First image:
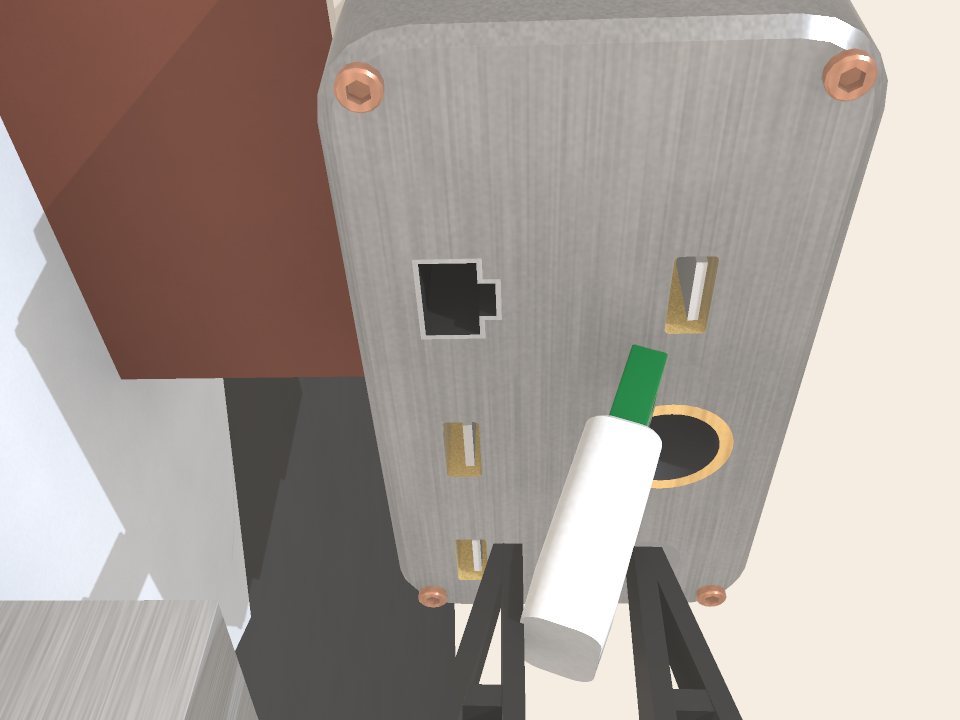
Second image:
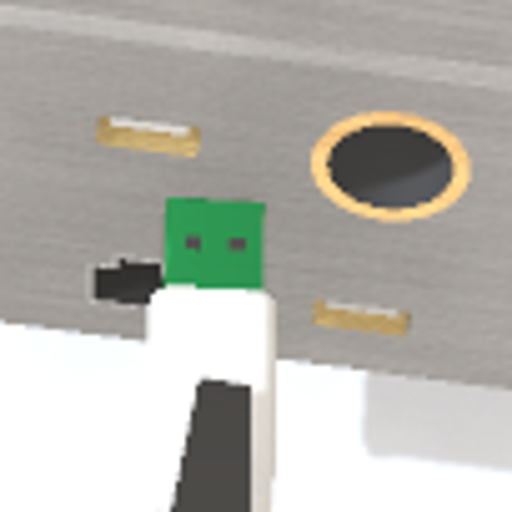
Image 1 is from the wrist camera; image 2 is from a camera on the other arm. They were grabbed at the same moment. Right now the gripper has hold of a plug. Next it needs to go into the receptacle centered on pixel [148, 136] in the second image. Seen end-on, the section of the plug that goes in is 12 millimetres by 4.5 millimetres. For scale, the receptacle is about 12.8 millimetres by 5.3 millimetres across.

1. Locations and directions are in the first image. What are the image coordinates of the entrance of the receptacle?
(690, 296)
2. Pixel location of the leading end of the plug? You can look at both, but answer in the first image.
(644, 376)
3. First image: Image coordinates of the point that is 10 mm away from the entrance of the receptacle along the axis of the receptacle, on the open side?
(702, 354)
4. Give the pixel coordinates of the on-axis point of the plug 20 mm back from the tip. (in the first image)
(602, 508)
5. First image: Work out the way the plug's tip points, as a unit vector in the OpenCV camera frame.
[0.34, -0.75, 0.57]
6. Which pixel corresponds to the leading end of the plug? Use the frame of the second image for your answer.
(214, 205)
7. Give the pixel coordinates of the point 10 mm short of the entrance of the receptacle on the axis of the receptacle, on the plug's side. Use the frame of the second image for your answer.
(136, 198)
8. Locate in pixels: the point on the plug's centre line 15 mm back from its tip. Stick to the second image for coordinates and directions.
(212, 324)
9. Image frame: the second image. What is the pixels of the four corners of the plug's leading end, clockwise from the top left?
(167, 196), (265, 201), (260, 214), (164, 209)
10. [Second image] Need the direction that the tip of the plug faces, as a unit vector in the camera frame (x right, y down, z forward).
[0.02, -0.88, 0.47]
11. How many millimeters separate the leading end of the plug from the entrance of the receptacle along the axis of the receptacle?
4.9 mm
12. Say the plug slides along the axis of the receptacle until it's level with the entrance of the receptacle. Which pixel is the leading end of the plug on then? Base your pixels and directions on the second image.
(218, 175)
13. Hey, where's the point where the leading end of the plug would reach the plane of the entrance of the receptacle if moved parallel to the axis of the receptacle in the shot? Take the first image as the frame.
(640, 349)
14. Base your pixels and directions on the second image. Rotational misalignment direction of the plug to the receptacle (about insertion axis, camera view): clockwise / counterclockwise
clockwise
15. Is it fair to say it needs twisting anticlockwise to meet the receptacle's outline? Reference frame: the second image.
Yes
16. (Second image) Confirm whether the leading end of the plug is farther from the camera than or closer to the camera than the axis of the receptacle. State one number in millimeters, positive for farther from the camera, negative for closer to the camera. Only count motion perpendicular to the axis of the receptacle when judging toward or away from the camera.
5.0
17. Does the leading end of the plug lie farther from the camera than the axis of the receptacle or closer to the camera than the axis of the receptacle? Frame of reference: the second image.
Farther
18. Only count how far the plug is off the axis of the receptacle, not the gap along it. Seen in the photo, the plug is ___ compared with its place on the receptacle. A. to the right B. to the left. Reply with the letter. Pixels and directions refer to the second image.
A
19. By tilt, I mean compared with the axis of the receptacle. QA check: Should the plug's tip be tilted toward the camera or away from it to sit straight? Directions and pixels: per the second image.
The tip should be tilted 18.8° away from the camera.
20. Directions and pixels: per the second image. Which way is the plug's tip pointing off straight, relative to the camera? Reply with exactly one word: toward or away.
toward
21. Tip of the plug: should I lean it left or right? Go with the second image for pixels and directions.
Right.
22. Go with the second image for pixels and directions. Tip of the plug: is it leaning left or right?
Left.
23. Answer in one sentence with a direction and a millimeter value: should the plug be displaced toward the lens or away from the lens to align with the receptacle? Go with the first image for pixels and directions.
It should be displaced 7.7 mm toward the lens.
